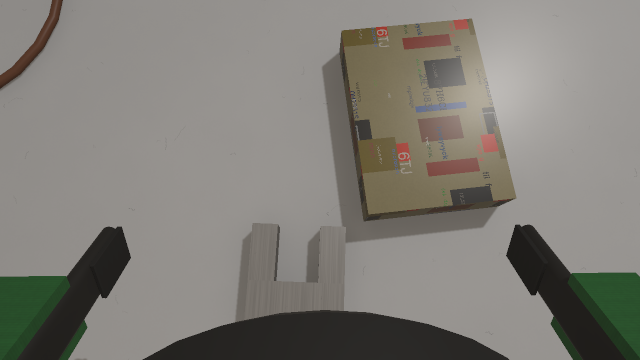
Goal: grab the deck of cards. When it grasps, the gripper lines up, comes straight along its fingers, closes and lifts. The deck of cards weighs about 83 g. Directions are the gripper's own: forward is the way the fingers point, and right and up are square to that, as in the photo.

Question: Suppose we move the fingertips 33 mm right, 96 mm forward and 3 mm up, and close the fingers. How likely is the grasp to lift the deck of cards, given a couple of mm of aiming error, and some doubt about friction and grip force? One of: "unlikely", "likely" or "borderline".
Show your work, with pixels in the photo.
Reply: Open fingertips: (275, 111) and (495, 110)
Their height above the table: 6 mm
Way in: clear.
The fingers overlap it by 23 mm from their tips.
Width at the pads: 63 mm
Once gripped, the pads press on it head-on.
Weight: about 83 g
Center of mass: (419, 117)
The pads can hold that.
Answer: likely
